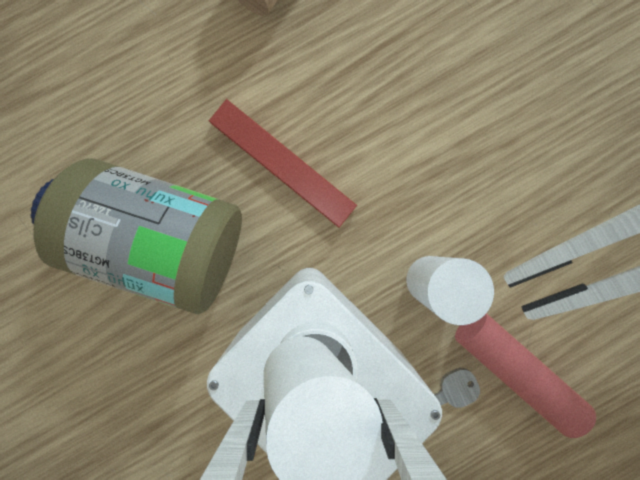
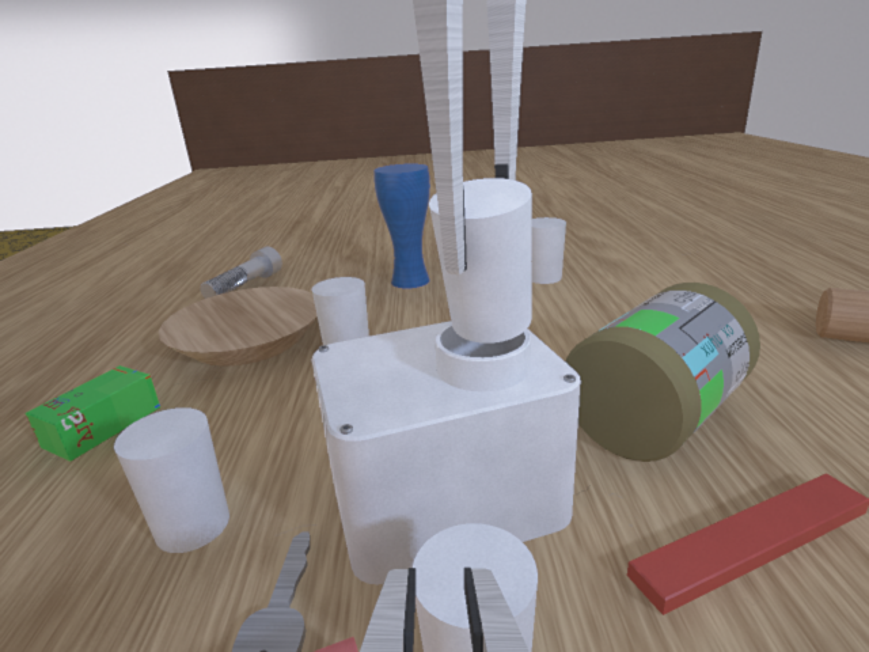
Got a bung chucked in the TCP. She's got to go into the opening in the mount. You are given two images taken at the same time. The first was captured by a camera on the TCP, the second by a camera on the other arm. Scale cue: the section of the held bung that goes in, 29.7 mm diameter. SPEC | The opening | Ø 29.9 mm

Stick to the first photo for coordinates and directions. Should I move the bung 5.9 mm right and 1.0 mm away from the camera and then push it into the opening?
No. Tilt the bung's tail end 10 deg left, pivoting on its tip. Then make that move, and slide it straight in.
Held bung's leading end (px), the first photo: (300, 373)
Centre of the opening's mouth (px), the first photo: (315, 371)
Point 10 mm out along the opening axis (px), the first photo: (315, 381)
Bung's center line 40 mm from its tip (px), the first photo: (321, 425)
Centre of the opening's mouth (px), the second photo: (482, 337)
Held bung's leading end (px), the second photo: (491, 319)
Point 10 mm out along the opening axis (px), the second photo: (481, 311)
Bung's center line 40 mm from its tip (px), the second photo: (481, 214)
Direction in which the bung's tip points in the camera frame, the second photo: [0.14, 0.82, 0.56]
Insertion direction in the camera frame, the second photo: [0.06, 0.90, 0.43]
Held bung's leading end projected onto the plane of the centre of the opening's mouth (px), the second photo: (491, 330)
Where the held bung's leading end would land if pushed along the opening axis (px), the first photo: (300, 369)
